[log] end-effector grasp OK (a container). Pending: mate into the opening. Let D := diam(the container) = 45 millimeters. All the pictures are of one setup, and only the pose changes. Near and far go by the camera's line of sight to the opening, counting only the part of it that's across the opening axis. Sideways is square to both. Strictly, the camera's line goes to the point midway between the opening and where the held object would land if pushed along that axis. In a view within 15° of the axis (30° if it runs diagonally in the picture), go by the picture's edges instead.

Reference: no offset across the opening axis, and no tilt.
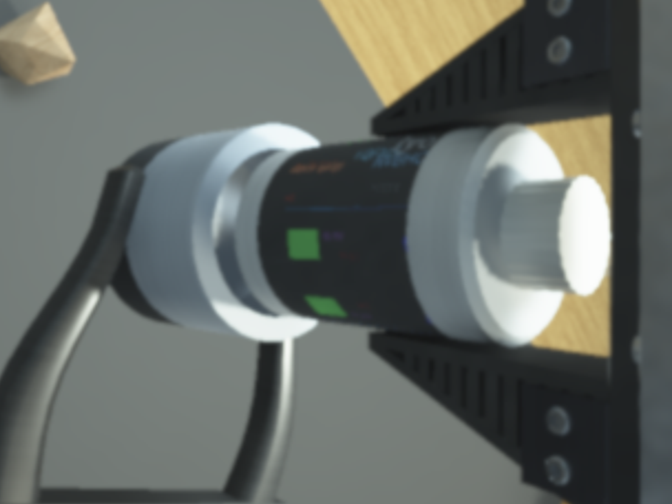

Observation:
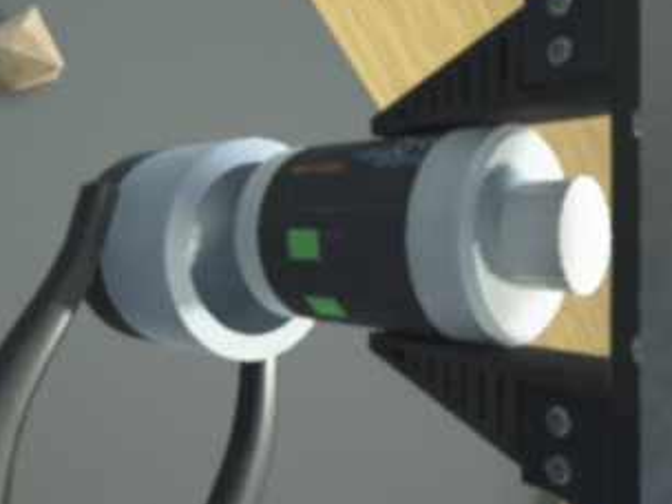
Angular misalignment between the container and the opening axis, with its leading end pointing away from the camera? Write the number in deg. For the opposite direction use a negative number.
0
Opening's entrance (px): (261, 248)
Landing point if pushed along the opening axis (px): (280, 232)

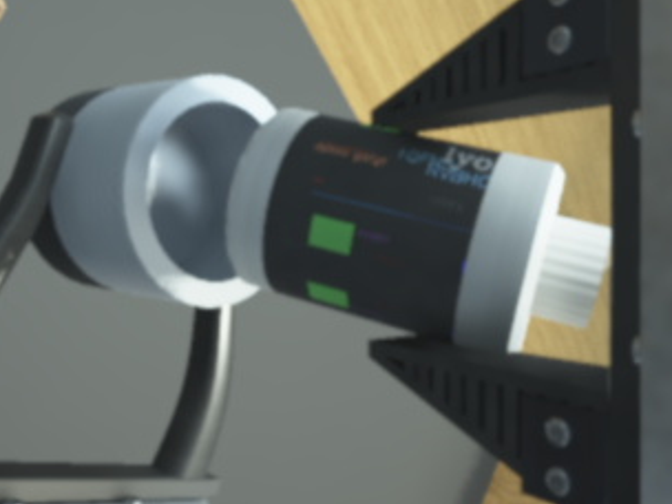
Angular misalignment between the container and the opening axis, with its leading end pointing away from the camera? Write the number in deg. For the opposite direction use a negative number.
-20
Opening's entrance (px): (223, 192)
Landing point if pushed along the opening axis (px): (234, 194)

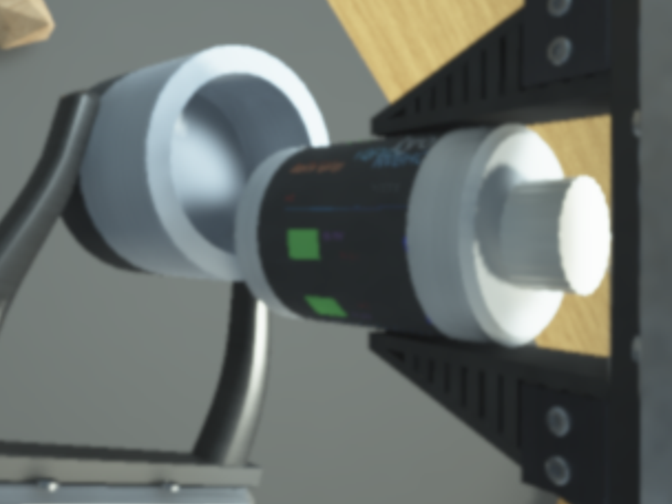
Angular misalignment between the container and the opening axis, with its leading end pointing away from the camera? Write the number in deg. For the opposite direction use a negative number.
0
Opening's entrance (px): (250, 164)
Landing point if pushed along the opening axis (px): (295, 232)

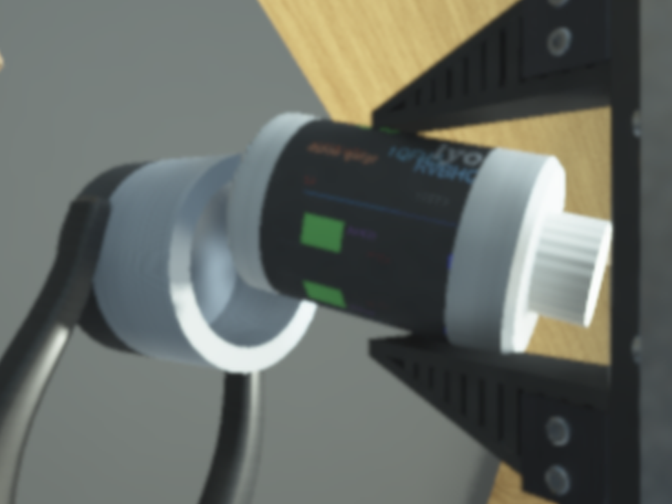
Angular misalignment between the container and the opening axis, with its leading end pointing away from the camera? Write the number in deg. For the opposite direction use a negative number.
-12
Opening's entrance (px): (256, 261)
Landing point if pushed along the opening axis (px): (243, 201)

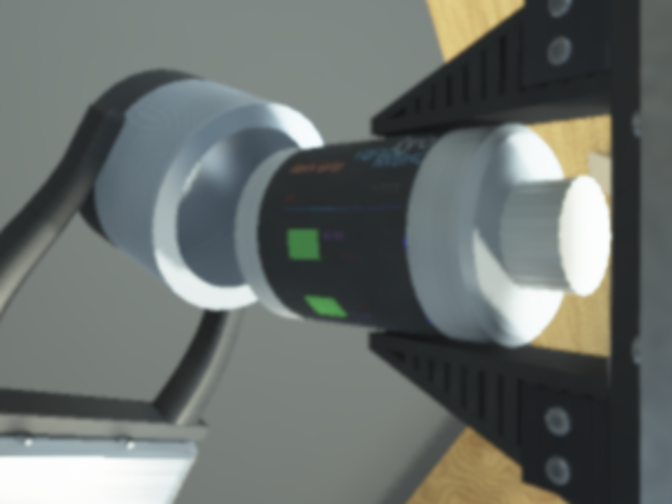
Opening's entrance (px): (250, 209)
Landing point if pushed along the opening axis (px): (266, 217)

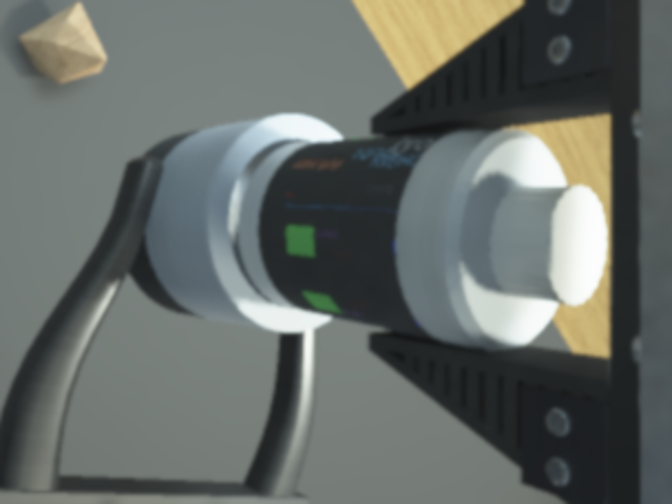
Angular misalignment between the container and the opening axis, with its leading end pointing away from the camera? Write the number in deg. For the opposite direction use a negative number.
1
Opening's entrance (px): (300, 223)
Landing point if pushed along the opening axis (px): (300, 225)
